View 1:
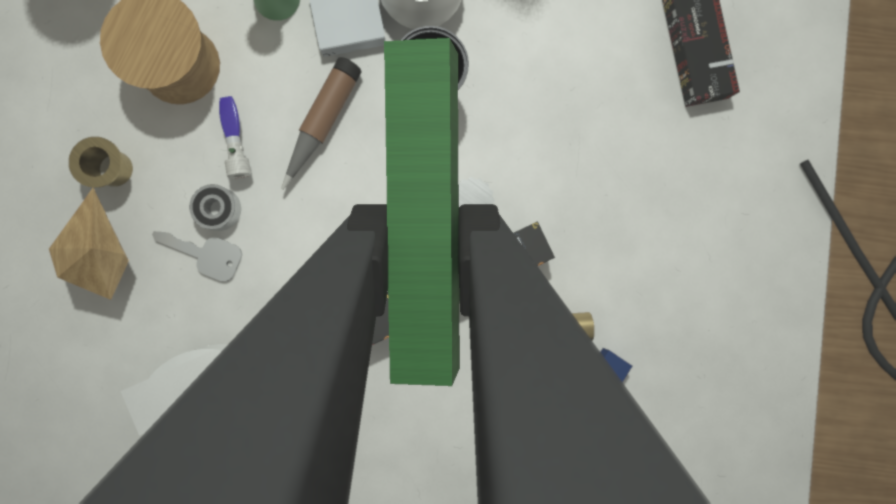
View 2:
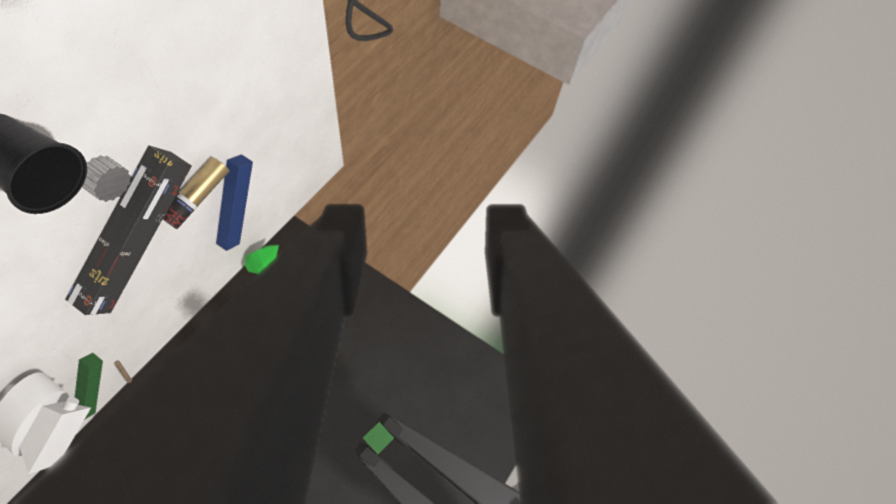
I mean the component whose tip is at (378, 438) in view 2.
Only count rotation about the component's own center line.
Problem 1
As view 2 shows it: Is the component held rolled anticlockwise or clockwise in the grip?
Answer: Clockwise
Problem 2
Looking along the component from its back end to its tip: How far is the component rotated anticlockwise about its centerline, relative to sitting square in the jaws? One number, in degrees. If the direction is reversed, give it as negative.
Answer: 8
